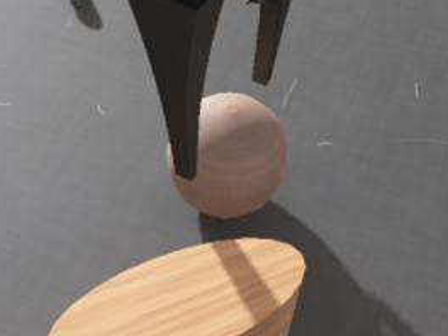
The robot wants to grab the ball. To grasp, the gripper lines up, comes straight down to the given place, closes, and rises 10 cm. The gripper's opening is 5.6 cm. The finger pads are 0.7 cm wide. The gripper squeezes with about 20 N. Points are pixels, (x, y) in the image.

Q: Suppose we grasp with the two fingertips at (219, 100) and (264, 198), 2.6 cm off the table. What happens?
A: It's held firmly, and lifts cleanly.
